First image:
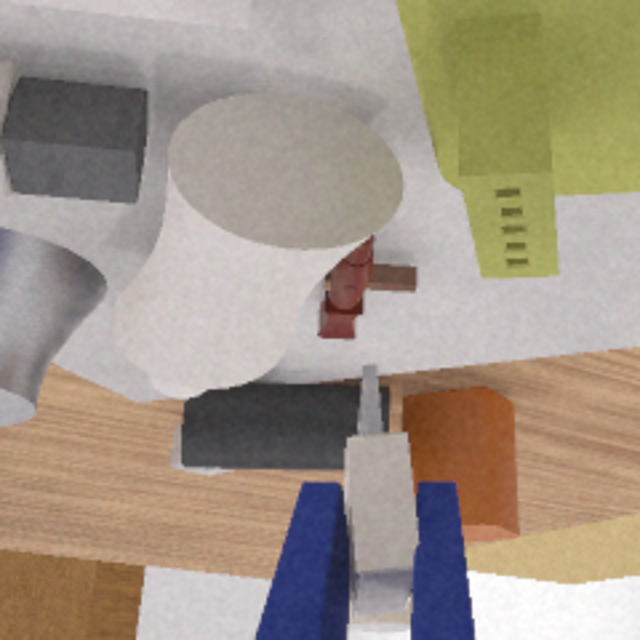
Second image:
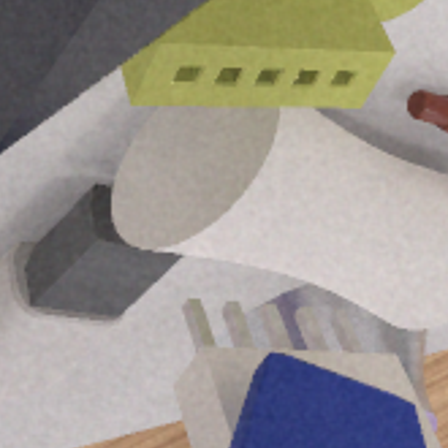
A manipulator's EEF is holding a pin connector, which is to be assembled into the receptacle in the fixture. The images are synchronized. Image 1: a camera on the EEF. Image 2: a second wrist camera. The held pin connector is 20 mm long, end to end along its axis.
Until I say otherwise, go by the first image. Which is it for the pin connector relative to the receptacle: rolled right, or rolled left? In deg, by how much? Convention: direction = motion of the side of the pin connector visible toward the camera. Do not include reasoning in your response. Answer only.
right, 11°
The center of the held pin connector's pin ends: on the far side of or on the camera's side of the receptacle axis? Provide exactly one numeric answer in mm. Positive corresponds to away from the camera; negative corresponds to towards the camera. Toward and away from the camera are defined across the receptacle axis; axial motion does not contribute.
2.9
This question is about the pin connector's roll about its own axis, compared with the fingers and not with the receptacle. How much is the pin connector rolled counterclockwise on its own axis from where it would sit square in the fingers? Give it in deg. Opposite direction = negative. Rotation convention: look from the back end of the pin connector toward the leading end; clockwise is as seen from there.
-6
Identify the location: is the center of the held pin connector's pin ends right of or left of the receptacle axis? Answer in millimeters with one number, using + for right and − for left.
-17.2
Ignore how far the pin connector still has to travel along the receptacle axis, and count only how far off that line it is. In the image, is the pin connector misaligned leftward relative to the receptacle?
Yes
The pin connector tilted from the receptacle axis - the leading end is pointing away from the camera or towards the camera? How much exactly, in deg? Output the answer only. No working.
away, 1°
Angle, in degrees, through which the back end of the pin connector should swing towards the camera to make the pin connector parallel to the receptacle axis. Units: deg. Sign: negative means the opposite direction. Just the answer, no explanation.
-1
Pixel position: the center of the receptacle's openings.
(513, 230)
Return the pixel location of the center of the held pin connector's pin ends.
(366, 397)
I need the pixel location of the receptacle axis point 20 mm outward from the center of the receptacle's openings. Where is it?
(521, 402)
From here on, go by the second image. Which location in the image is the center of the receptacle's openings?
(268, 78)
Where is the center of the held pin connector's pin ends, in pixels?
(266, 308)
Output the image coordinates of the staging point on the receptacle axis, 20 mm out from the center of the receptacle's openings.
(325, 225)
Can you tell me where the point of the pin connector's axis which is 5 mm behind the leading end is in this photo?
(281, 346)
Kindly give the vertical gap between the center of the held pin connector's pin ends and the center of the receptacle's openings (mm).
18.7 mm
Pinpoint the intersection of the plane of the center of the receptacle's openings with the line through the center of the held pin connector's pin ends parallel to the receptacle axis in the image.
(223, 172)
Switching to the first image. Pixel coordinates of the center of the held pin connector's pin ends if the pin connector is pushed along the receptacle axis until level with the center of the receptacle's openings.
(371, 240)
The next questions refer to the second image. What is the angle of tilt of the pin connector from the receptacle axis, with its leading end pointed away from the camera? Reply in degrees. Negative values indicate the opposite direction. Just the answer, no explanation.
6
